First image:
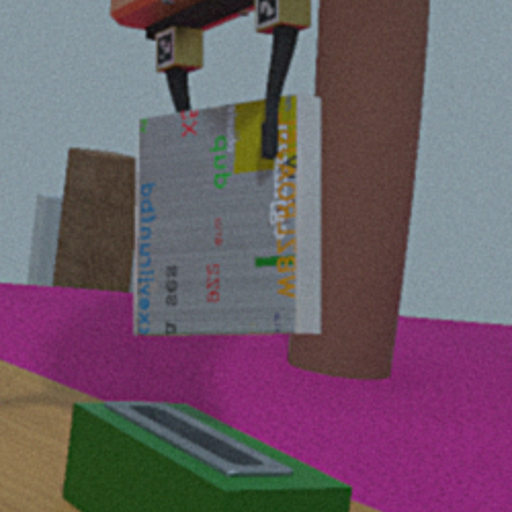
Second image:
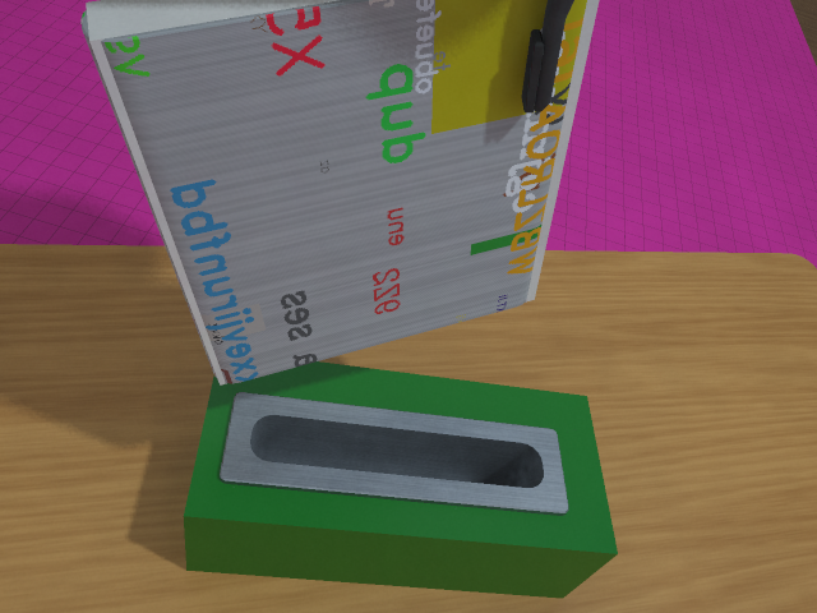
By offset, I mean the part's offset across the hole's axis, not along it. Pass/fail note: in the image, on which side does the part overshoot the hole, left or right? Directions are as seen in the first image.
Right
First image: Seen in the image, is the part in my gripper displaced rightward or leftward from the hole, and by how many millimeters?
Rightward, 6.3 mm
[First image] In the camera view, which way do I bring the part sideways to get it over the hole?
To the left
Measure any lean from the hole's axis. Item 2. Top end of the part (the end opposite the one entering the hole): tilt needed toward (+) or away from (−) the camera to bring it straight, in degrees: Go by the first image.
11°
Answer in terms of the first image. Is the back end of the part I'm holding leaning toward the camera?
No.
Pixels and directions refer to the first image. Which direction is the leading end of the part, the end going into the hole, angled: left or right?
right
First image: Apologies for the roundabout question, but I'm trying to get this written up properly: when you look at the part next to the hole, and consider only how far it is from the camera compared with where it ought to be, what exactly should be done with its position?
Move it closer to the camera
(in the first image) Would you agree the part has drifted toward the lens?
No
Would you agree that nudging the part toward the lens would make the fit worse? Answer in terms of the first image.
No
